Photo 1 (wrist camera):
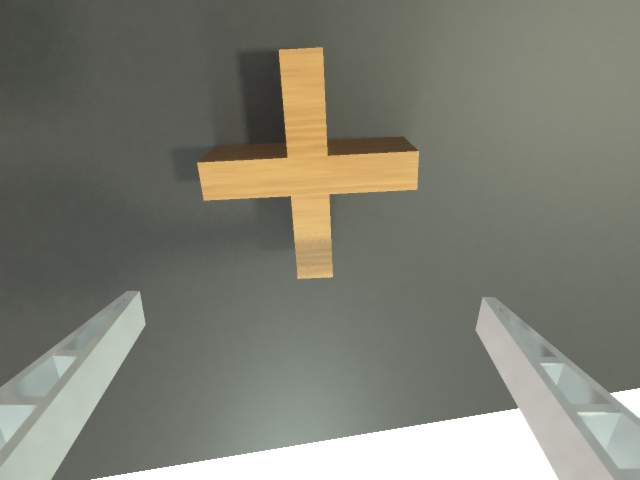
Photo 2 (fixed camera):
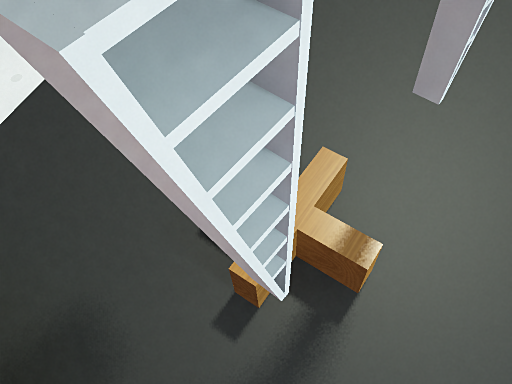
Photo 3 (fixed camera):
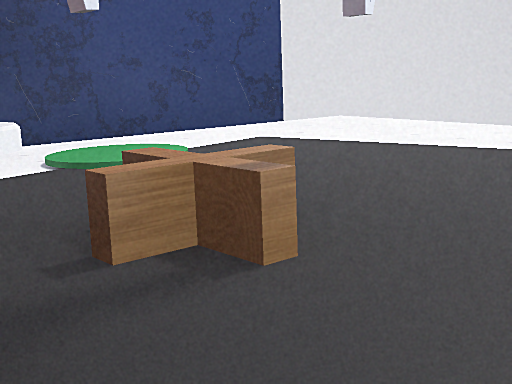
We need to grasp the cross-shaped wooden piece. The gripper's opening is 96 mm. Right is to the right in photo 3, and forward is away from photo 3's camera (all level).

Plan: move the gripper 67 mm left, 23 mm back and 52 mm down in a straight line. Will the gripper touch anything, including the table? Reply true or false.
true
